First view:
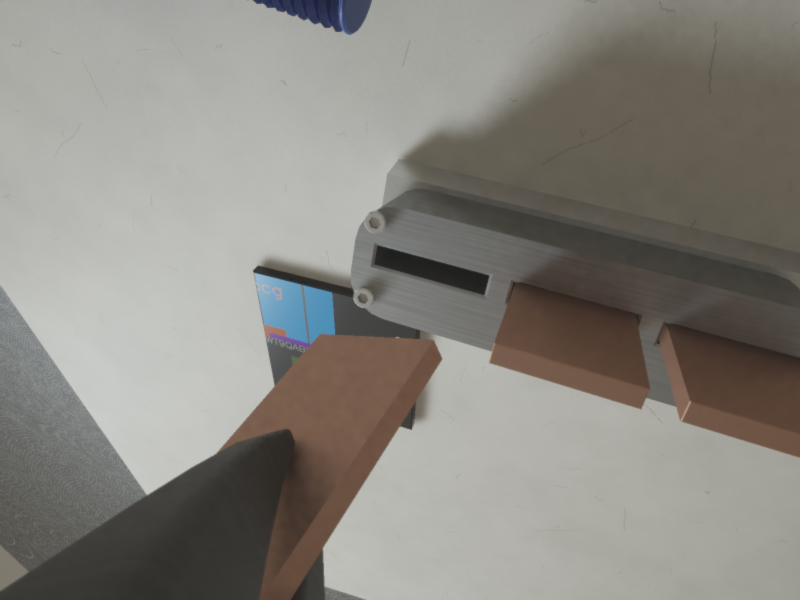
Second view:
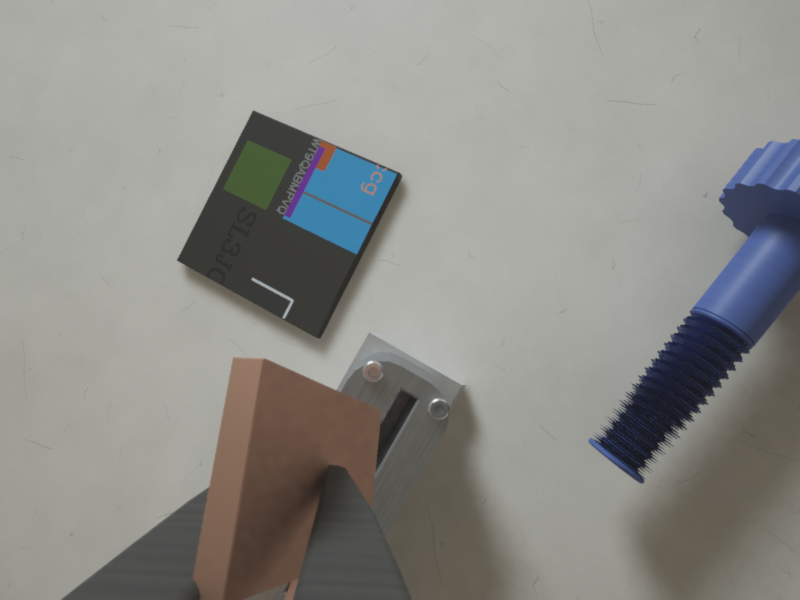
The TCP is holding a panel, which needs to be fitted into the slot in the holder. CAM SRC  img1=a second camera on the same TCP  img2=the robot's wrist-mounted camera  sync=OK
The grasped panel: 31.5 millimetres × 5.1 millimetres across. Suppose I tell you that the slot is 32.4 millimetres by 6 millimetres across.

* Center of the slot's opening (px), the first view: (429, 270)
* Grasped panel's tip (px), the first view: (377, 344)
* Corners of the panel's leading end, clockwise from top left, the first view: (320, 333), (434, 339), (443, 358), (330, 349)
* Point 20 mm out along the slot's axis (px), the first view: (408, 296)
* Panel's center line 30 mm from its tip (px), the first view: (293, 455)
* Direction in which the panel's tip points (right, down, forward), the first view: [0.48, -0.62, 0.62]
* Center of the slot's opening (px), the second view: (382, 441)
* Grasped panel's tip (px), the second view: (364, 478)
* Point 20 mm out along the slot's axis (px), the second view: (380, 460)
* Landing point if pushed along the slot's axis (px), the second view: (373, 434)
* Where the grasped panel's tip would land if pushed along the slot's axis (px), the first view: (426, 282)
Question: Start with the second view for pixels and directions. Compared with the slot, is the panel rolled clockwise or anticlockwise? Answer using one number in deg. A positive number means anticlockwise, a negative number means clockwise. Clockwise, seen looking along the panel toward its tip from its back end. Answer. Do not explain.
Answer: +26.5
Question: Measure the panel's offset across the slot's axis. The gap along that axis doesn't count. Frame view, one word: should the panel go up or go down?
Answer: down
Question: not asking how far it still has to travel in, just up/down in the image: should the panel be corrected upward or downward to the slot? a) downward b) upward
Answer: a
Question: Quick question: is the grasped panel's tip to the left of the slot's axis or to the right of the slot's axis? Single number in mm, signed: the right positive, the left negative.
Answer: -3
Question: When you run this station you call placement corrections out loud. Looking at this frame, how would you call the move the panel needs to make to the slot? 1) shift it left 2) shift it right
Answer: 2
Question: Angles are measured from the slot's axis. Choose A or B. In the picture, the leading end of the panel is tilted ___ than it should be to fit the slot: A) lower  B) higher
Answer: A
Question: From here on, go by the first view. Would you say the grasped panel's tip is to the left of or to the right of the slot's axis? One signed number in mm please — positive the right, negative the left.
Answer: -1
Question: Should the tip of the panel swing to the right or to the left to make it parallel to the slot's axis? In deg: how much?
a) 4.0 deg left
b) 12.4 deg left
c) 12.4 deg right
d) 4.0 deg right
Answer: b
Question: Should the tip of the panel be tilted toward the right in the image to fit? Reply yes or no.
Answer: no
